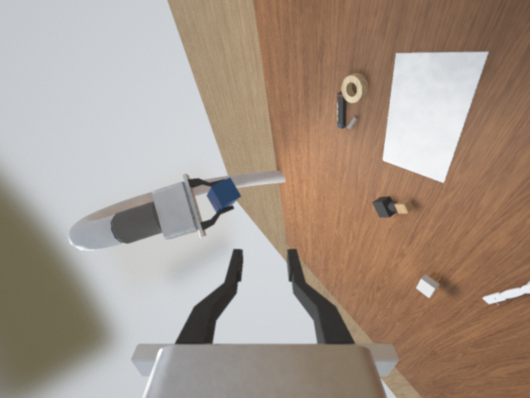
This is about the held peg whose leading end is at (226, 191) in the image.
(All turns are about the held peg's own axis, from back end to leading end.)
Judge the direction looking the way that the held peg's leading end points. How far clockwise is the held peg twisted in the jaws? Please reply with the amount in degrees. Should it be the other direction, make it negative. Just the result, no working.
13
